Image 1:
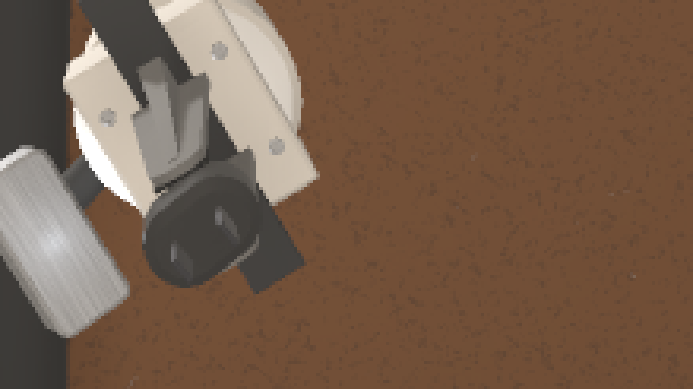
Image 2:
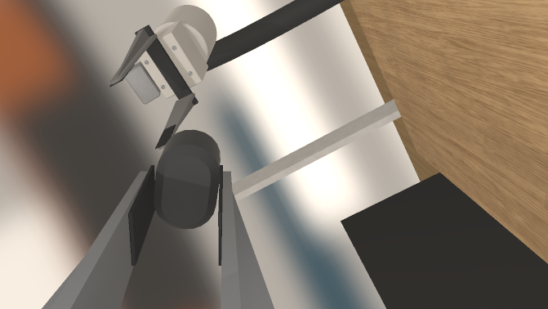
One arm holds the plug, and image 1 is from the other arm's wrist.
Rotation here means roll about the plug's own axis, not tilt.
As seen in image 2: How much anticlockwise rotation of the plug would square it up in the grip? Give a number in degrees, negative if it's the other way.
+7

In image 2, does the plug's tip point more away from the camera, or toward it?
Away

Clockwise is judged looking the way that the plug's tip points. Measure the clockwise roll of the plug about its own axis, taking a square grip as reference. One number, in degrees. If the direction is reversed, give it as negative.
+7

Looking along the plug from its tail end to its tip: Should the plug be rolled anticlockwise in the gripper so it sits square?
Yes
